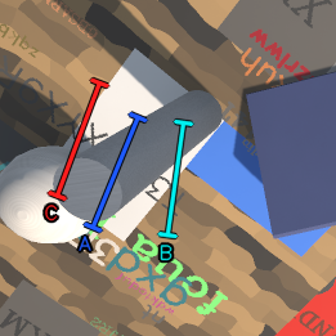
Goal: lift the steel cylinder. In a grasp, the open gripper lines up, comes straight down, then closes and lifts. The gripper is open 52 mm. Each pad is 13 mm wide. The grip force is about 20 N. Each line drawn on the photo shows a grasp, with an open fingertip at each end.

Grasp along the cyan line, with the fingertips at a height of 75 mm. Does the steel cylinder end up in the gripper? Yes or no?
No
